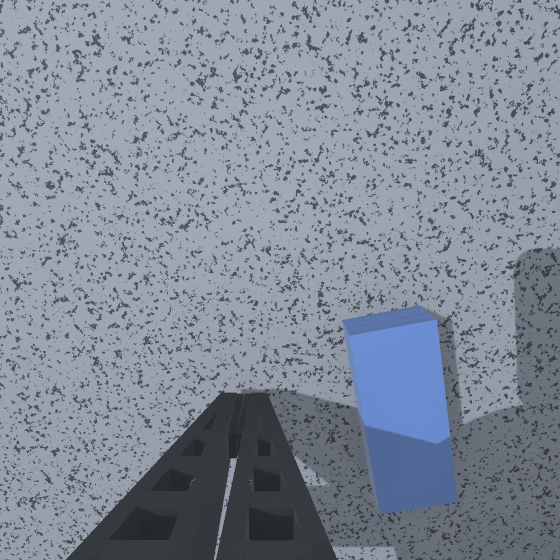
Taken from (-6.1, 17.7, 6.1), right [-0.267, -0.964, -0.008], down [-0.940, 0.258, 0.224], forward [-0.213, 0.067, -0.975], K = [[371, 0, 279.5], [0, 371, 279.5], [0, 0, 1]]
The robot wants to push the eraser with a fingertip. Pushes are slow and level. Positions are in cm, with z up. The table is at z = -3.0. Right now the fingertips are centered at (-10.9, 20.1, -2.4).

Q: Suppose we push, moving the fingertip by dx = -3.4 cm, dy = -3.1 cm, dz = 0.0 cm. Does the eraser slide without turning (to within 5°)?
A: No.
